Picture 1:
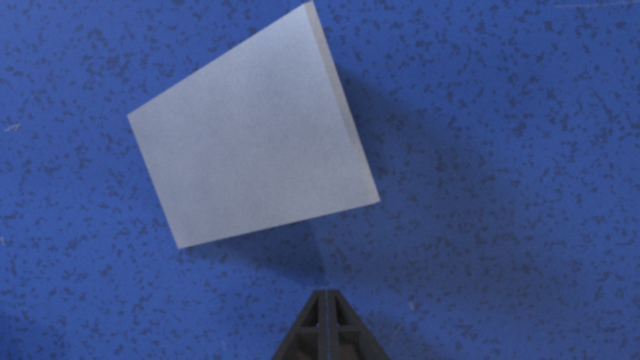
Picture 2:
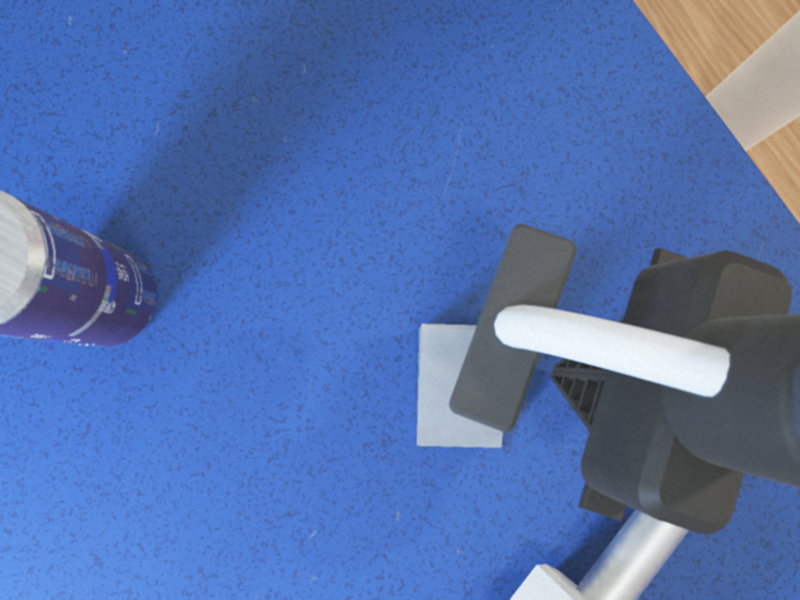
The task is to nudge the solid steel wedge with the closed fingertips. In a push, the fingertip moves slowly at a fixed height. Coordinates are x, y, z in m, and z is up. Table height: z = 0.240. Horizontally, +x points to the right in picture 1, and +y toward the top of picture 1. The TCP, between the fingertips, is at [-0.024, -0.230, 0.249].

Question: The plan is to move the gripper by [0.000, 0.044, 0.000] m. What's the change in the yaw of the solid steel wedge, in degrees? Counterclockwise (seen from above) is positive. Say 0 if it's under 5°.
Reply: 19

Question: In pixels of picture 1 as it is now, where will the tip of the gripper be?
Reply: [327, 153]

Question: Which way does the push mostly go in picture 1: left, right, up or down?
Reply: up
